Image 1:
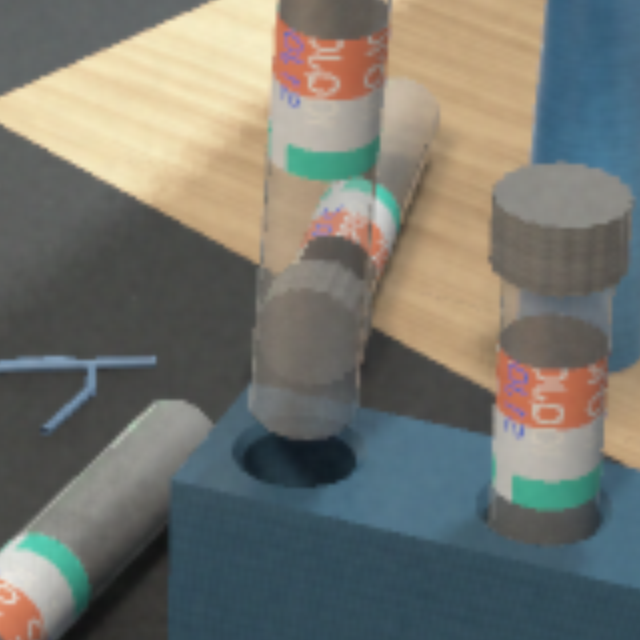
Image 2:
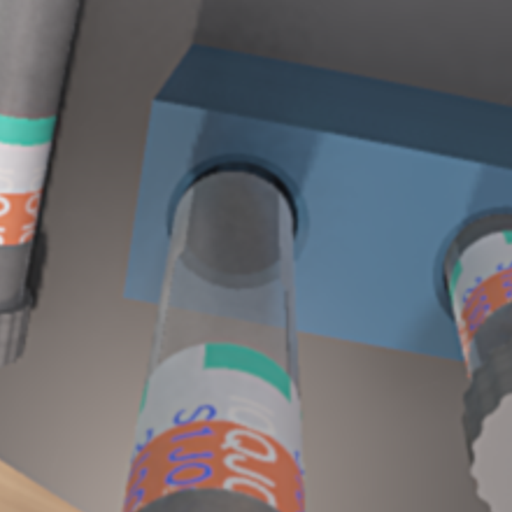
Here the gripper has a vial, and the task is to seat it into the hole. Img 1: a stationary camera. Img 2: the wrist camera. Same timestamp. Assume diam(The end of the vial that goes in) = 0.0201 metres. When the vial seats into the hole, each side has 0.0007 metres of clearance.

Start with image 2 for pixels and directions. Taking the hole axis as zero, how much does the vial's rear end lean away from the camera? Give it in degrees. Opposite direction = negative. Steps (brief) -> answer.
Tip at (233, 224)
50 mm back along its center line: (222, 379)
If it were straight, that would be at (200, 350)
The difference has a component of 23.6 px farther from the camera
At about 6.81 px/mm, that's 23.6 / 6.81 = 3.5 mm
Its rear end leans asin(3.5 / 50) = 4° that way, so its tip points closer to the camera
Answer: +4
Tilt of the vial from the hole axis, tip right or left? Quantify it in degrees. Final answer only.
Left, 4°
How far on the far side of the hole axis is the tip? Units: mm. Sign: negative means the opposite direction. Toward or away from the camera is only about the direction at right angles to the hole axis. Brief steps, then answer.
Image 2: tip at (233, 224), hole at (237, 222)
Image 1: tip at (303, 410), hole at (300, 451)
Let g be the gap along the axis, d the offset away from image 2's camera, and s the offset to the right in image 2
s ≈ -0.6 mm
In image 2 it looks 0.5 mm out along the axis: 0.34 g + 0.94 d = 0.5
In image 1 it looks 7.5 mm out along the axis: 0.85 g - 0.48 d - 0.23 s = 7.5
Solving: g = 7.4 mm, d = -2.2 mm
Answer: -2.2
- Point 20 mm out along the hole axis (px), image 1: (302, 358)
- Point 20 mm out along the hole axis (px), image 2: (227, 263)
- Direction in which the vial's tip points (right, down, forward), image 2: [-0.01, -0.43, 0.90]
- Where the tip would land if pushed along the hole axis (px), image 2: (237, 210)
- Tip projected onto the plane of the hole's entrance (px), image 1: (302, 444)
